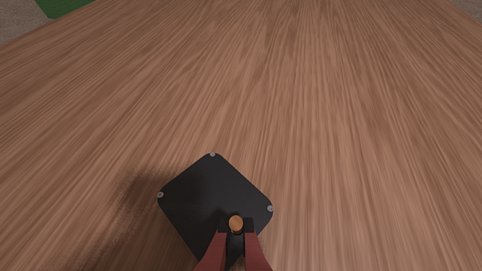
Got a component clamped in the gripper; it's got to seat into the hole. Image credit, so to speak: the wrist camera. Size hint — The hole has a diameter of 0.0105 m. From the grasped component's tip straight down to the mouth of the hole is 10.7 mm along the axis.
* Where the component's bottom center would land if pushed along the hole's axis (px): (237, 230)
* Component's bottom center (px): (237, 227)
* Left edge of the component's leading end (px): (231, 227)
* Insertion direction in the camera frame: [0.00, 0.59, 0.81]
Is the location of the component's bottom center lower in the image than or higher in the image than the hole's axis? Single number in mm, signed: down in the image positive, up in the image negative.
1.5
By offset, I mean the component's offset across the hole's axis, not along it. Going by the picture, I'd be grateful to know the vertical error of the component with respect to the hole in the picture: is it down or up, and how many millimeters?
Down, 1.5 mm
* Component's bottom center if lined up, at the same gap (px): (237, 225)
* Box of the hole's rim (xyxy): [230, 220, 244, 235]
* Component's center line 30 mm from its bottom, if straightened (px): (236, 217)
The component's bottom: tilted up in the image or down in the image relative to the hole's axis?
Up
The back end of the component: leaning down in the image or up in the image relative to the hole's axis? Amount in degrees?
Down, 6°
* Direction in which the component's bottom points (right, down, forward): [0.00, 0.51, 0.86]
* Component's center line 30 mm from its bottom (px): (235, 222)
